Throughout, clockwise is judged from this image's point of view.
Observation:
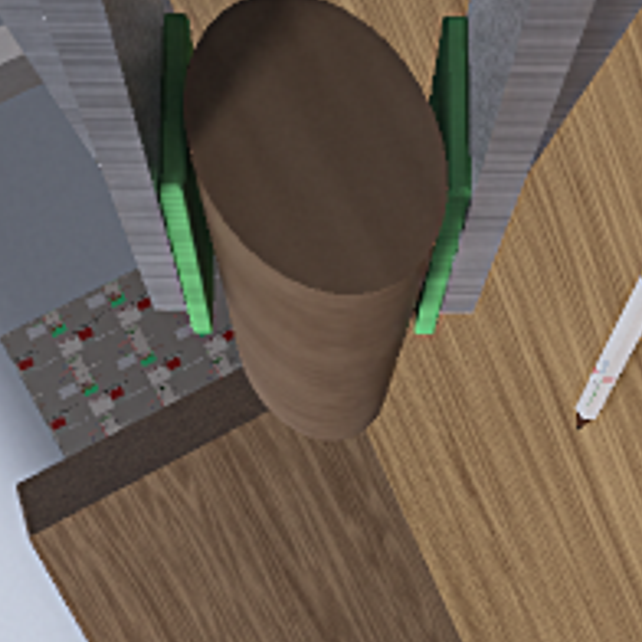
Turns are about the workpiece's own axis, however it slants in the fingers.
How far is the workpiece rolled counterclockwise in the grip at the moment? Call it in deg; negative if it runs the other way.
30

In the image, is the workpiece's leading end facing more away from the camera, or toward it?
Away
